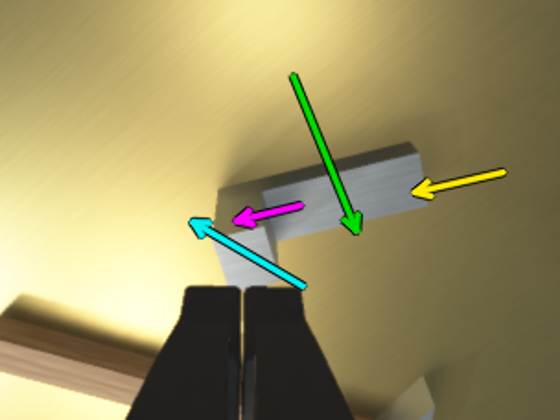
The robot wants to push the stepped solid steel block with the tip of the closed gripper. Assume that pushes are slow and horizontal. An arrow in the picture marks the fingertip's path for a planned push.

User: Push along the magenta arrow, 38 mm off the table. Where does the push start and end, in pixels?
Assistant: From (300, 205) to (236, 220)

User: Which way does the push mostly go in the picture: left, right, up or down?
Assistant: left

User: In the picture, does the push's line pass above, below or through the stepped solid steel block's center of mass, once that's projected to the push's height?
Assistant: Above it

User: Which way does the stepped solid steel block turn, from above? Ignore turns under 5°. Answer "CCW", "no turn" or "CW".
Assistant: CCW
